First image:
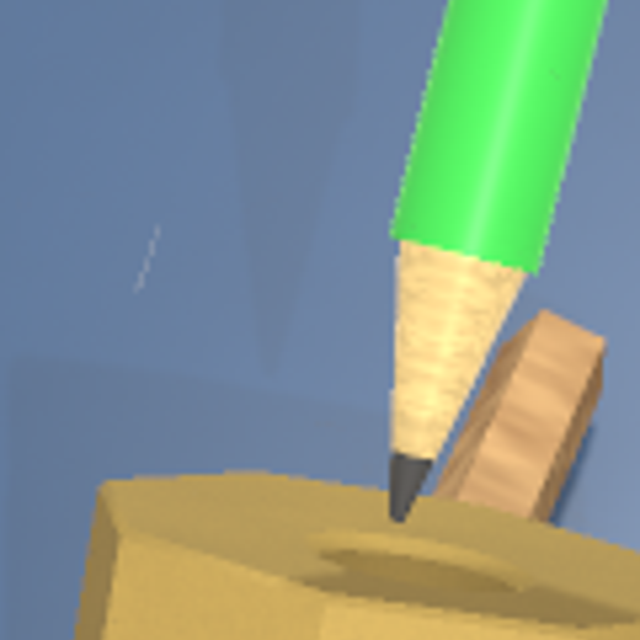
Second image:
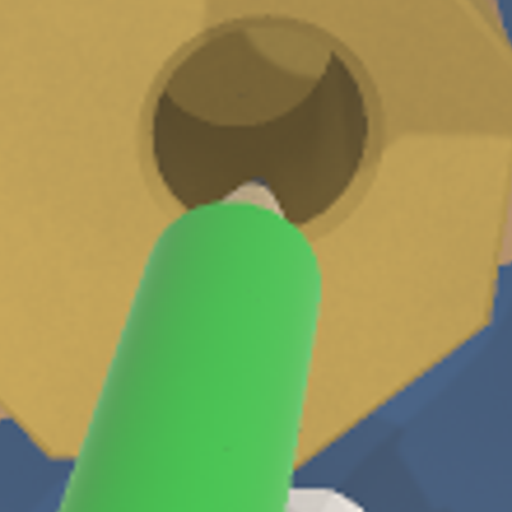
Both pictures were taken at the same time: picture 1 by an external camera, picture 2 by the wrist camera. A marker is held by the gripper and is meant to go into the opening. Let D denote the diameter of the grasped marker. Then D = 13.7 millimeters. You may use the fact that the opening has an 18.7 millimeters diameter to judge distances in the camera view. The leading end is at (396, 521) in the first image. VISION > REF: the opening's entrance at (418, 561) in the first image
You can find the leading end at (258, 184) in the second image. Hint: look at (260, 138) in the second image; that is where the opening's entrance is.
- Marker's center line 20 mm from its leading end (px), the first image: (451, 304)
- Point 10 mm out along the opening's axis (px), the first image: (438, 452)
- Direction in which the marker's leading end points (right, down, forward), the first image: [-0.25, 0.97, 0.06]
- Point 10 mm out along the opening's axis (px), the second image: (267, 175)
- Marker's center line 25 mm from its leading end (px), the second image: (231, 289)
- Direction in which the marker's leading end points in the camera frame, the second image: [0.17, -0.47, 0.87]
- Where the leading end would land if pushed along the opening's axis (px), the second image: (256, 173)
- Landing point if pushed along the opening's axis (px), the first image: (390, 552)

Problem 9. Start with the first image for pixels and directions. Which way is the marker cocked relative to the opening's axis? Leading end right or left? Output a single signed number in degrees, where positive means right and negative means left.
-4

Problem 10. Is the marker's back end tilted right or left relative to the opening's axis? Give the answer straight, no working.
Right

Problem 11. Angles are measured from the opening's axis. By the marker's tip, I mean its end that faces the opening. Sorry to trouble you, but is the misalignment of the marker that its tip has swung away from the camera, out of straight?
No

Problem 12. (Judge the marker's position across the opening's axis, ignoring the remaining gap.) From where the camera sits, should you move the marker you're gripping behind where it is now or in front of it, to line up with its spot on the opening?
In front

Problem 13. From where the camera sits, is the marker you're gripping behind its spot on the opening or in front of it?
Behind

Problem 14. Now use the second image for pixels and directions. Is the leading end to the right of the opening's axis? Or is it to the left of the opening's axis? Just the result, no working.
Left

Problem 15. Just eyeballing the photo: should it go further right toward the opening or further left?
It should go further right.

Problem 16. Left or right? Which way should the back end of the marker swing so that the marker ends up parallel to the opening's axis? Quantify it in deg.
8° right

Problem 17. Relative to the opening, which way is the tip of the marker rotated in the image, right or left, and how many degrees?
Right, 8 degrees
